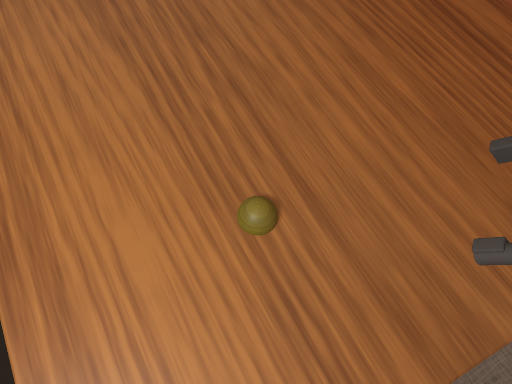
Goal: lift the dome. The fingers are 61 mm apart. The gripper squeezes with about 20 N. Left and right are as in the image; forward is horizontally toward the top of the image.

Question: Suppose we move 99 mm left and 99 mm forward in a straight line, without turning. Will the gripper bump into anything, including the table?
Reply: No.
